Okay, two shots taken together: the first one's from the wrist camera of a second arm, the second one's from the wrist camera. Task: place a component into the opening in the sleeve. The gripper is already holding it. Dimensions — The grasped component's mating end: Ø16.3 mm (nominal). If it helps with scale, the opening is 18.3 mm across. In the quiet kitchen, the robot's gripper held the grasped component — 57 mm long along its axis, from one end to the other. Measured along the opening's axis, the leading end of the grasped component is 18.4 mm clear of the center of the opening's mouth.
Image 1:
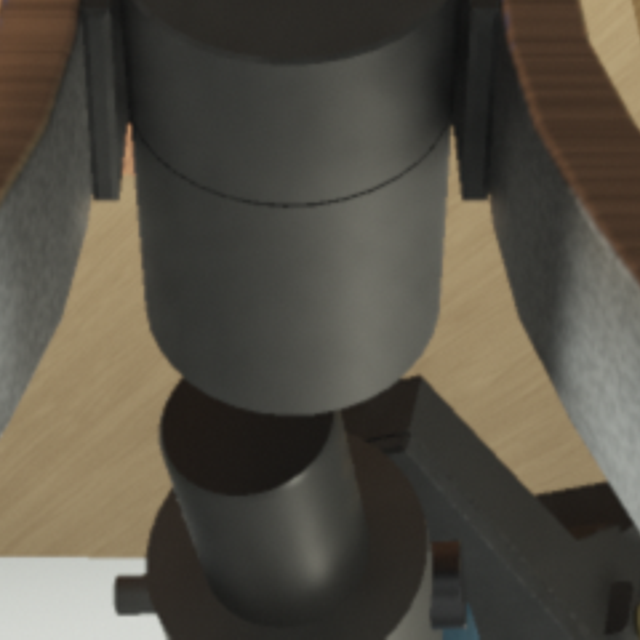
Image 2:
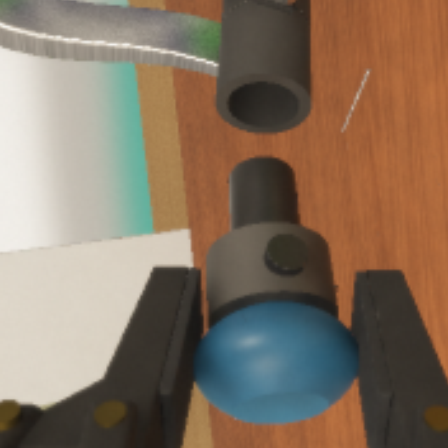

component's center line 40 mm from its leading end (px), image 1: (310, 631)

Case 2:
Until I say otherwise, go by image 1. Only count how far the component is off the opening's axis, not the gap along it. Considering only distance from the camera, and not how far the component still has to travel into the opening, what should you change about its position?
Move it closer to the camera

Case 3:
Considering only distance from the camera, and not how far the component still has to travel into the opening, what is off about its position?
It is too far from the camera
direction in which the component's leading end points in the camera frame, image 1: [-0.15, -0.70, -0.70]

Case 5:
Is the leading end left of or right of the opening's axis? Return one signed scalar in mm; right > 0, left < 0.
-4
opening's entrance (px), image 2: (263, 105)
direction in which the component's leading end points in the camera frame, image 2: [-0.08, -0.82, 0.56]
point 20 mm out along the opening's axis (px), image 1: (294, 438)

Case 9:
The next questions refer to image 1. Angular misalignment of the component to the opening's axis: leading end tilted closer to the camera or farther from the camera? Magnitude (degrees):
closer, 3°
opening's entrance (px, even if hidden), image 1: (292, 293)
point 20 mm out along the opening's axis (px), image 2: (261, 173)
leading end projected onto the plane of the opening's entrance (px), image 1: (242, 283)
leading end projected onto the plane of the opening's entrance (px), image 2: (263, 116)
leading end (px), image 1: (247, 417)
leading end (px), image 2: (261, 176)

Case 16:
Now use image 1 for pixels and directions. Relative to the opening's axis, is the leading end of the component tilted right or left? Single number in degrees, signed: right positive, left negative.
-8

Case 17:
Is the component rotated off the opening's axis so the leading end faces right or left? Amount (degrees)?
left, 8°
